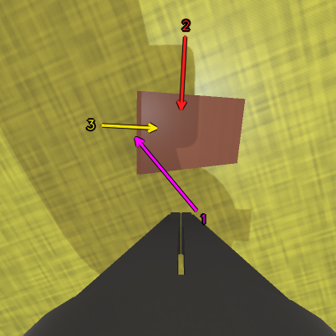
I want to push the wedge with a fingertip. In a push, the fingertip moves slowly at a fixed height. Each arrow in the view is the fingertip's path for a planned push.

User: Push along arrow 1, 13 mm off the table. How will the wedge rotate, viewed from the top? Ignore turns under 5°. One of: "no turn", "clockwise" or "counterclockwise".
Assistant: clockwise
